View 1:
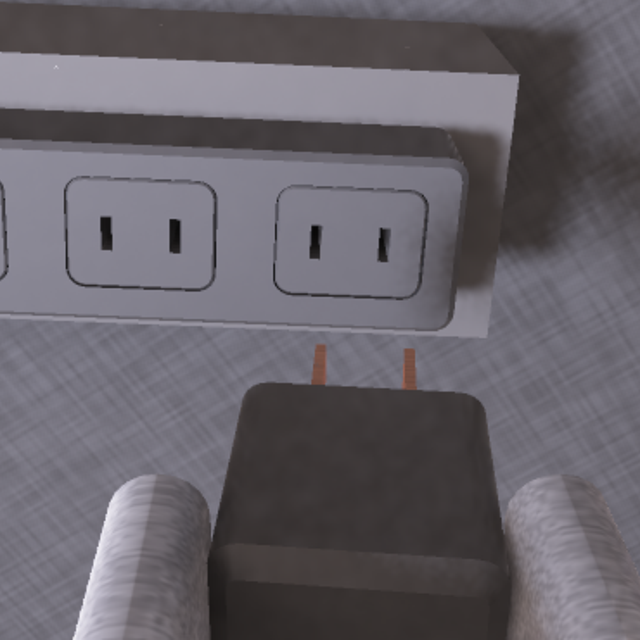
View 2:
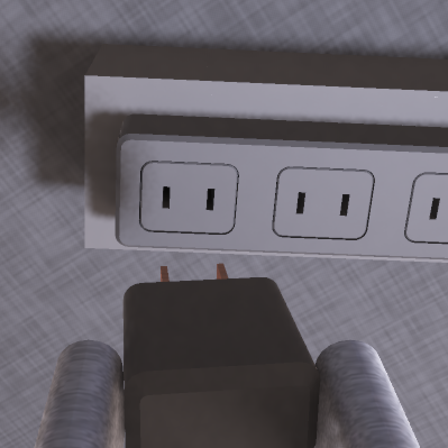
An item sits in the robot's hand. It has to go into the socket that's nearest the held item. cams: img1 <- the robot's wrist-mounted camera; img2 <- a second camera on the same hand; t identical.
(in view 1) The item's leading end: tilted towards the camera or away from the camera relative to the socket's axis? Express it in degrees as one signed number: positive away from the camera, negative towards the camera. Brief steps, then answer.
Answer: Leading end at (364, 363)
30 mm back along its center line: (359, 516)
If it were straight, that would be at (382, 505)
The difference has a component of 10.2 px away from the camera
At about 7.06 px/mm, that's 10.2 / 7.06 = 1.4 mm
Its rear end leans asin(1.4 / 30) = 3° that way, so its leading end points towards the camera
Answer: -3
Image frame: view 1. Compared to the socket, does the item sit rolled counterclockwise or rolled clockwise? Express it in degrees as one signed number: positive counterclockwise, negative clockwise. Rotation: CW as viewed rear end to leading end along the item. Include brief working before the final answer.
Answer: Across its leading end, its midline runs from (315, 360) to (413, 365)
Matched to the socket, that would run from (315, 358) to (413, 367)
So it's rolled about 3° counterclockwise
Answer: 3
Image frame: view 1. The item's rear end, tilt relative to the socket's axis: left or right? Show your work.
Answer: Leading end at (364, 363)
30 mm back along its center line: (359, 516)
If it were straight, that would be at (382, 505)
The difference has a component of 24.7 px left
At about 8.6 px/mm, that's 24.7 / 8.6 = 2.9 mm
Its rear end leans asin(2.9 / 30) = 6° that way, so its leading end points right
Answer: Left
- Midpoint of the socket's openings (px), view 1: (350, 243)
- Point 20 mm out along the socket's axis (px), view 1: (356, 295)
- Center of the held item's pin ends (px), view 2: (191, 276)
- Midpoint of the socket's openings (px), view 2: (188, 198)
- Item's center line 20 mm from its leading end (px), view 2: (203, 328)
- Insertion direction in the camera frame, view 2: [0.00, -0.30, 0.95]
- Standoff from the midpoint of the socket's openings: 40.3 mm
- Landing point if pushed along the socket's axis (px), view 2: (188, 198)
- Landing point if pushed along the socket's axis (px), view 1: (349, 243)
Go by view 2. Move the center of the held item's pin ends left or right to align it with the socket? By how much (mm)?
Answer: 0.1 mm left
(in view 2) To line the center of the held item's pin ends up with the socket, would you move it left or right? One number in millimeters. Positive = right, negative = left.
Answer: -0.1
